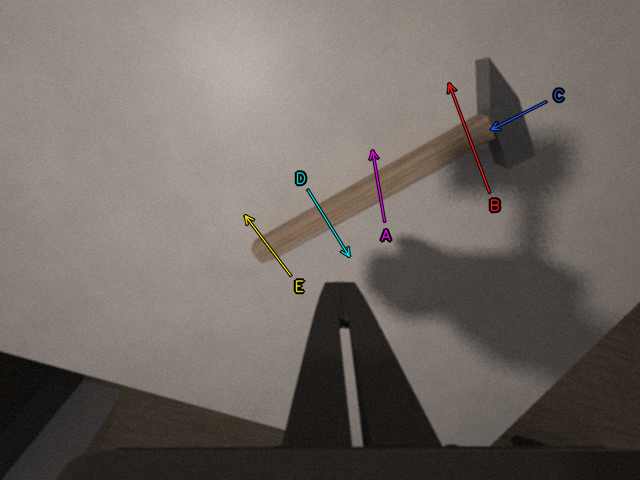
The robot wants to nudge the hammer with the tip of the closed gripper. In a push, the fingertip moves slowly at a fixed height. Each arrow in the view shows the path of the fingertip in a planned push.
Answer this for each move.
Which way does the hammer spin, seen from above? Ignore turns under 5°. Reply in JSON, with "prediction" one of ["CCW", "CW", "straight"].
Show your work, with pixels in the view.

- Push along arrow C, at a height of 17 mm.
Center of mass: [479, 133]
Path: [546, 101] to [491, 129]
The line of the push goes through the center of mass.
That leaves almost no lever to turn it.
Answer: {"prediction": "straight"}
